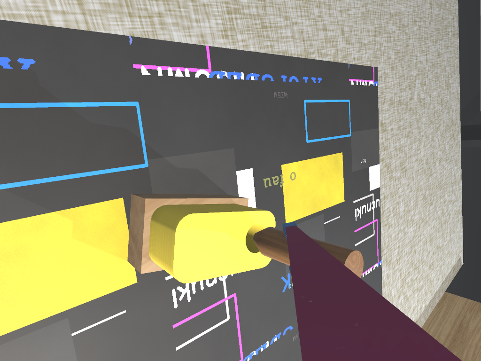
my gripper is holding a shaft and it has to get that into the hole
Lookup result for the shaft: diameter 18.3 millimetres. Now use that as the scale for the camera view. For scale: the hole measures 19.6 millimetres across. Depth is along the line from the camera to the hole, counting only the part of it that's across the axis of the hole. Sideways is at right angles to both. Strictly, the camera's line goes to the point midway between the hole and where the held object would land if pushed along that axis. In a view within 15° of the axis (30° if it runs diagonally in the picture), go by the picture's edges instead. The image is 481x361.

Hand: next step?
Shift the shaft 0.5 mm down in the image. Then push it straight in.
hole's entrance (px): (257, 238)
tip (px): (257, 237)
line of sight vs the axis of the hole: 44°
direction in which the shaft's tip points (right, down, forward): [-0.62, -0.07, 0.78]
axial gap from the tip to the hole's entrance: 0.2 mm
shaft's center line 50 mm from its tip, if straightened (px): (321, 258)
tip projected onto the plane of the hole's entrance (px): (257, 237)
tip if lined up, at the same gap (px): (257, 238)
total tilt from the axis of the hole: 0°
